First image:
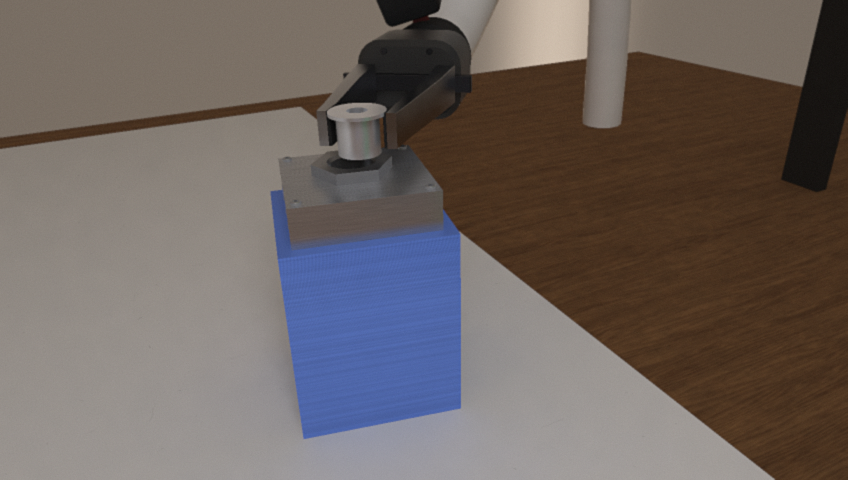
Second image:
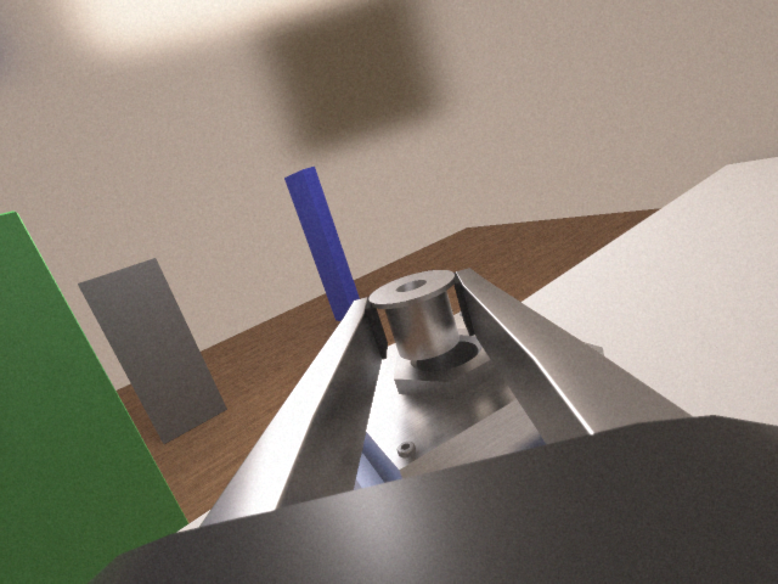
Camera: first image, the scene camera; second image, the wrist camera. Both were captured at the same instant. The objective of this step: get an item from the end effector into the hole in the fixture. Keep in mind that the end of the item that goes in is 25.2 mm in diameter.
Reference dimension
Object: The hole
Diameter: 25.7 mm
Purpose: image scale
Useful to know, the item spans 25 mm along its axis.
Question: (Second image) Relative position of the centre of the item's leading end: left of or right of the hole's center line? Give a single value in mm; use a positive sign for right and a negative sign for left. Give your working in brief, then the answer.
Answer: Leading end at (428, 344), hole at (445, 351)
Gap along the axis ≈ 4.9 mm
Pushed straight in, it lands at (431, 355)
Its miss has a component of 14.0 px left
Scale that way ≈ 2.49 px/mm
Offset = 14.0 / 2.49 = 5.6 mm
Answer: -5.6
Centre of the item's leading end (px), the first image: (360, 152)
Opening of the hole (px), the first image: (351, 160)
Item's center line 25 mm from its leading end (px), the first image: (356, 111)
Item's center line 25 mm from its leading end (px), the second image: (411, 286)
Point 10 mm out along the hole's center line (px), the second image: (439, 329)
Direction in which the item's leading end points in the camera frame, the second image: [0.29, 0.92, 0.28]
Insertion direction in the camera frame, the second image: [0.29, 0.92, 0.28]
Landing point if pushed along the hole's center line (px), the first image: (360, 160)
